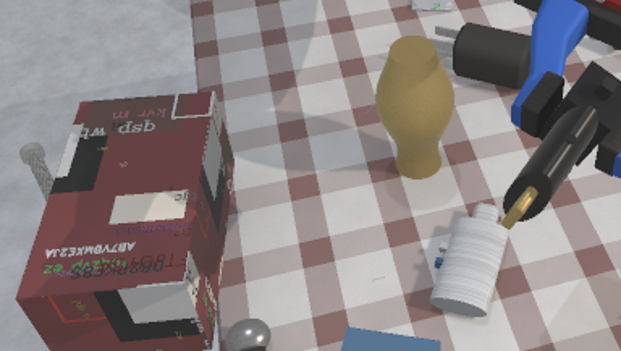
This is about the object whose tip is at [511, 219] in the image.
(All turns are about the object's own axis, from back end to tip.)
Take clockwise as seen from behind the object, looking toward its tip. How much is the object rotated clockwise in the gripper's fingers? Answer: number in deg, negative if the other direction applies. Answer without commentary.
-17.8
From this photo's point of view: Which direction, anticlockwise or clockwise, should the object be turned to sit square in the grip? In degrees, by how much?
anticlockwise, 17.8°
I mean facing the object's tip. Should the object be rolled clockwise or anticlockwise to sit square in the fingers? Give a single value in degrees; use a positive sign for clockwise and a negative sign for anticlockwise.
-17.8
